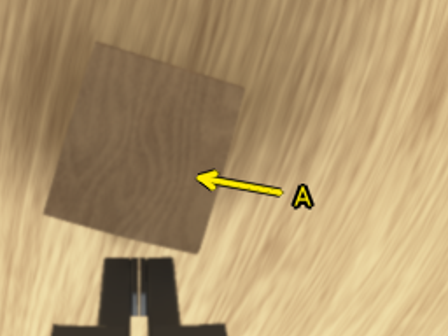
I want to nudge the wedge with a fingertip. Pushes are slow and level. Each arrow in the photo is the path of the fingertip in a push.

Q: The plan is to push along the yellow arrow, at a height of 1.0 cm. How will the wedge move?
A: It slides along with almost no turn.

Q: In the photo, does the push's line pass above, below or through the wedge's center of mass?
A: Through it

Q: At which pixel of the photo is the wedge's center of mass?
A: [140, 162]

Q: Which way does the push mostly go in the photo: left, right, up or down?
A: left

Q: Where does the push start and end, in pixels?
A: From [279, 192] to [200, 177]
